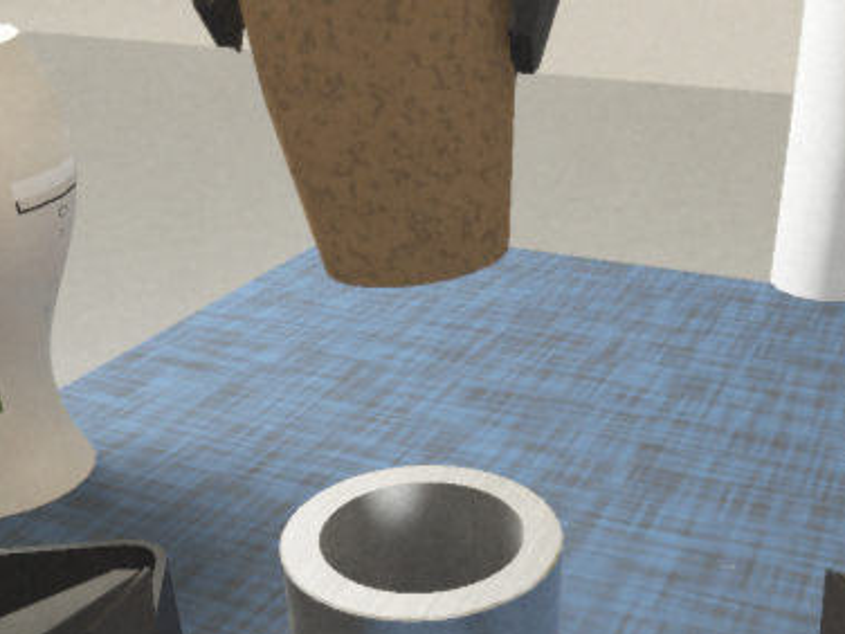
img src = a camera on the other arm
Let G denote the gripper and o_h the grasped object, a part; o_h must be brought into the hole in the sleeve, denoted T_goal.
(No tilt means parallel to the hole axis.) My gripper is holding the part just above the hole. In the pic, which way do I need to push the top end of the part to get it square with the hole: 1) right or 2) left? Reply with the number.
1
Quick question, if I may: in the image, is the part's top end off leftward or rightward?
It is off 6° leftward.
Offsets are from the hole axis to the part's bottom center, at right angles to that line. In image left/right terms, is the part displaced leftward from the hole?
No
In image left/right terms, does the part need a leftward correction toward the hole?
Yes
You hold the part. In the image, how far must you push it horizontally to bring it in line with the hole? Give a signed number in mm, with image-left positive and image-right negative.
+1.3 mm
